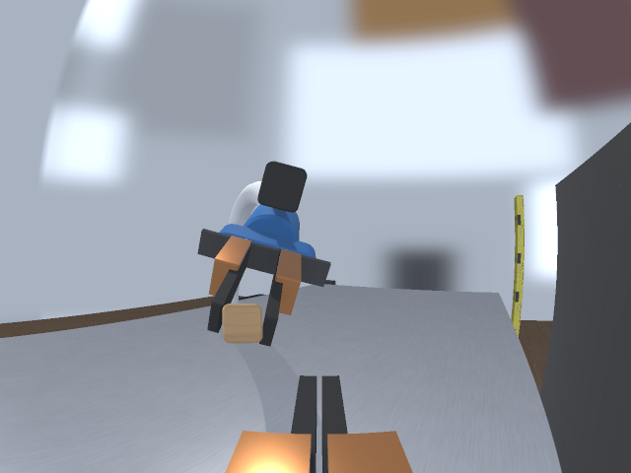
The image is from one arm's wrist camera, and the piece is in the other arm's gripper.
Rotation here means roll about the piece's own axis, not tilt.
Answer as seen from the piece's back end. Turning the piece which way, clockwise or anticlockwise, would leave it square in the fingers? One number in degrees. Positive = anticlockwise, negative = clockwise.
15

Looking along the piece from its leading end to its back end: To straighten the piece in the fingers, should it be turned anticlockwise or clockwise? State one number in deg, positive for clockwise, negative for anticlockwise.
15

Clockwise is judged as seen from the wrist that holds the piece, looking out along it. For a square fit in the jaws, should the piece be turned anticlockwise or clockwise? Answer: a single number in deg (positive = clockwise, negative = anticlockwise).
-15
